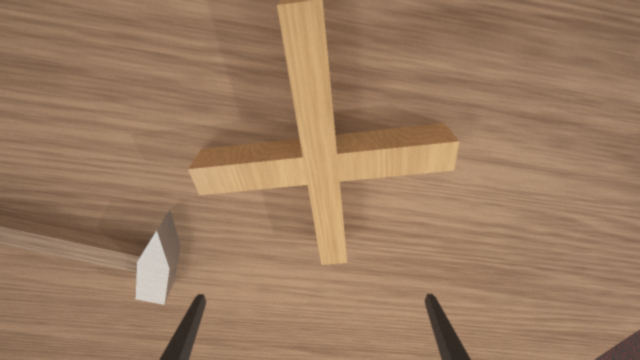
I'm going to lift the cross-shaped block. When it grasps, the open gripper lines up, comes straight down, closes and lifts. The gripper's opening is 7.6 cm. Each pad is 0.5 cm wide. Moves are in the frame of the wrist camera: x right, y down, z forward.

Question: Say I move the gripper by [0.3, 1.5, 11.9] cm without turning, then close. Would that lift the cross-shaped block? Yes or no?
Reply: No

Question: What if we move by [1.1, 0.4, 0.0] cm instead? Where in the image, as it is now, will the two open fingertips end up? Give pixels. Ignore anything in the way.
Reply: [238, 308] and [458, 307]

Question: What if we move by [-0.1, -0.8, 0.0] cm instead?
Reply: [202, 275] and [422, 275]

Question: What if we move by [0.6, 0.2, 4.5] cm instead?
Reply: [253, 266] and [406, 266]
